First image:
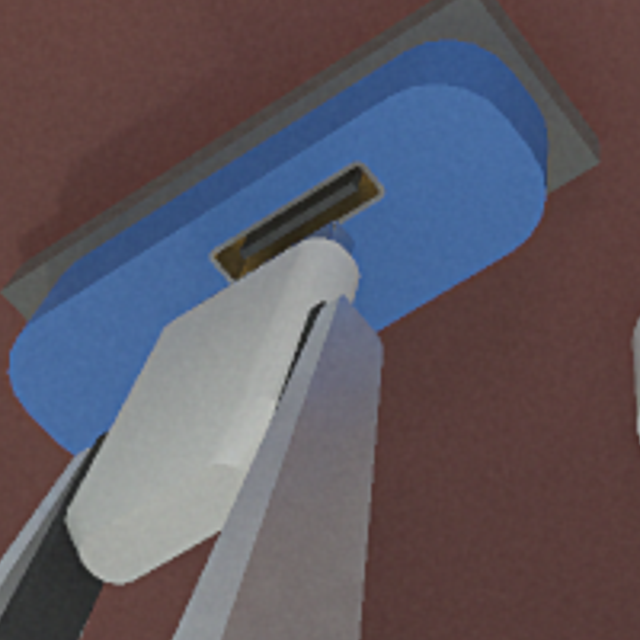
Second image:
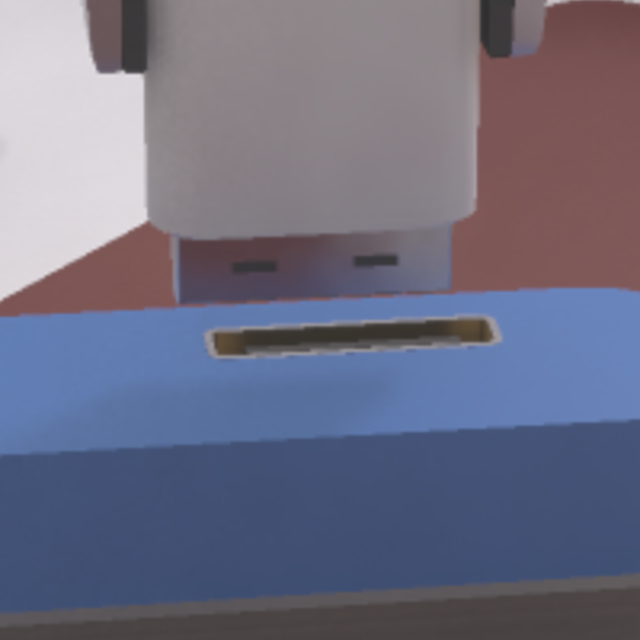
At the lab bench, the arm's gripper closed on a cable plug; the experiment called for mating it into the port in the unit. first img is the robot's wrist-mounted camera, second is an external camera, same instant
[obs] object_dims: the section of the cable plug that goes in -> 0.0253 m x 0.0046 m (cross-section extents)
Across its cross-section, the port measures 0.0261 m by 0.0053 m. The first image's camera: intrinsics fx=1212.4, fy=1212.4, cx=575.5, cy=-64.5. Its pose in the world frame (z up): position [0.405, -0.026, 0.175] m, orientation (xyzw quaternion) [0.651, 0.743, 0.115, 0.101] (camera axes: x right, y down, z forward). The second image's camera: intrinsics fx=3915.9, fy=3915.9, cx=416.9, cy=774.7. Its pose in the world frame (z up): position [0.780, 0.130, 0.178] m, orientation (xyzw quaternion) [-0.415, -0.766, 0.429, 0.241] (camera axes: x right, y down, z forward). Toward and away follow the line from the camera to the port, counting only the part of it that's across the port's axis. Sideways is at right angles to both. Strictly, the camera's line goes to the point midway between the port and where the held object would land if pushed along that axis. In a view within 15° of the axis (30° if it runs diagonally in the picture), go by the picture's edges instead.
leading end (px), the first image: (272,275)
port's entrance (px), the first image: (296,224)
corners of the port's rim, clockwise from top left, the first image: (212,255), (359,164), (382,192), (235,282)
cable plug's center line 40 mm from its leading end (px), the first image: (183,490)
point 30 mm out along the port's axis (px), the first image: (240,359)
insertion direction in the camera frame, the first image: [0.00, -0.30, 0.95]
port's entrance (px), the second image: (353,337)
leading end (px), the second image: (311,289)
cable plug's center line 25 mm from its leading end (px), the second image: (311,29)
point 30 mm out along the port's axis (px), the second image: (354,30)
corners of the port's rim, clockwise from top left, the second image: (211,332), (486,318), (495,341), (217,356)
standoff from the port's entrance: 6.2 mm
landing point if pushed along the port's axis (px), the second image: (311,350)
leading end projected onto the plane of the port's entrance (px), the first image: (283,251)
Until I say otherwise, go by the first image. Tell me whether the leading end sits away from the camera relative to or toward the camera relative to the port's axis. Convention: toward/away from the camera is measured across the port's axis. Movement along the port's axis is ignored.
away
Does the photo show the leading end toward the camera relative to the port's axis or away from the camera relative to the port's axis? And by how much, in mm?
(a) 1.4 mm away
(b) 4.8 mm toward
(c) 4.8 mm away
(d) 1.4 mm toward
c
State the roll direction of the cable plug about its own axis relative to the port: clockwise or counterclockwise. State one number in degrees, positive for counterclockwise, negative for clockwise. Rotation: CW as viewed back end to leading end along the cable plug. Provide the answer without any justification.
0.0
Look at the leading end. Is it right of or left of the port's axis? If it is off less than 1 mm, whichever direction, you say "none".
none
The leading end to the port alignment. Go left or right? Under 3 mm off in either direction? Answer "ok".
ok
